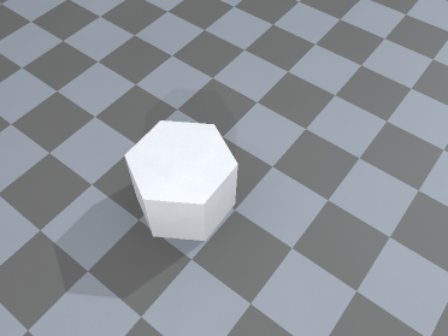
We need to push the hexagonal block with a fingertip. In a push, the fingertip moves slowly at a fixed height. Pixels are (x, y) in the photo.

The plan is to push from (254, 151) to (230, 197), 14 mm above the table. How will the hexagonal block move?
It slides, and turns clockwise by about 30° (seen from above).
